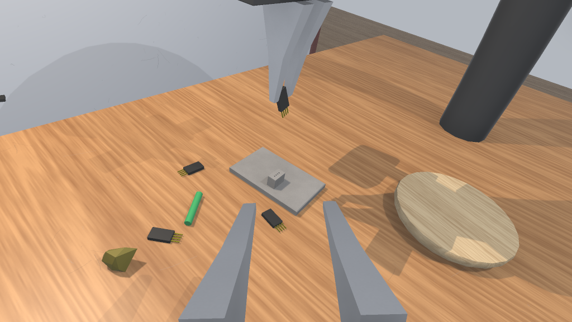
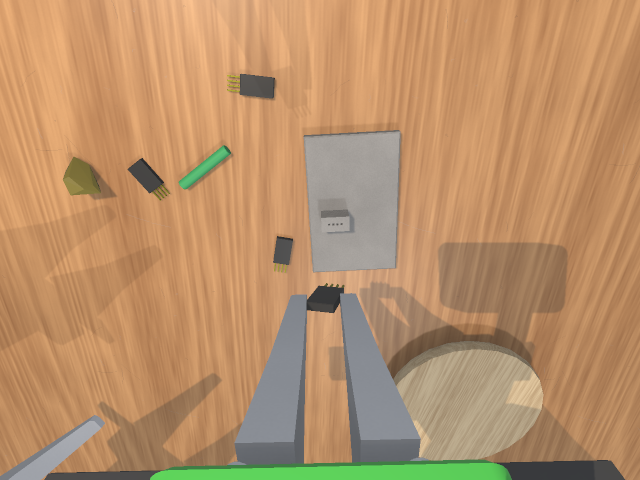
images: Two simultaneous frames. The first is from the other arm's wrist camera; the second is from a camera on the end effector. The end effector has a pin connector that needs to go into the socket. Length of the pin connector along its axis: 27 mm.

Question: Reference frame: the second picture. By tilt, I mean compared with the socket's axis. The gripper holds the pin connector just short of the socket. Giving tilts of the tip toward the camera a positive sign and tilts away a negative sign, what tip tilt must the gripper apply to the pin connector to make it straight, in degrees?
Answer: +13°

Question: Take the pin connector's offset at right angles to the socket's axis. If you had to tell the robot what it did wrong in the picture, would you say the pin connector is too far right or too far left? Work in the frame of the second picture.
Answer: I'd say it's too far left.

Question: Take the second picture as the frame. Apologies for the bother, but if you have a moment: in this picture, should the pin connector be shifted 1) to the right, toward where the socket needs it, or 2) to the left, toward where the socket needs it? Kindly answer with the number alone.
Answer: 1

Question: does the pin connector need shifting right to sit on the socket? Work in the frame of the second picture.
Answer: yes

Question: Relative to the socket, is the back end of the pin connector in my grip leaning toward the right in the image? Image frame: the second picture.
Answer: No

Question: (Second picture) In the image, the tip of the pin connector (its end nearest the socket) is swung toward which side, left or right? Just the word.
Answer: right
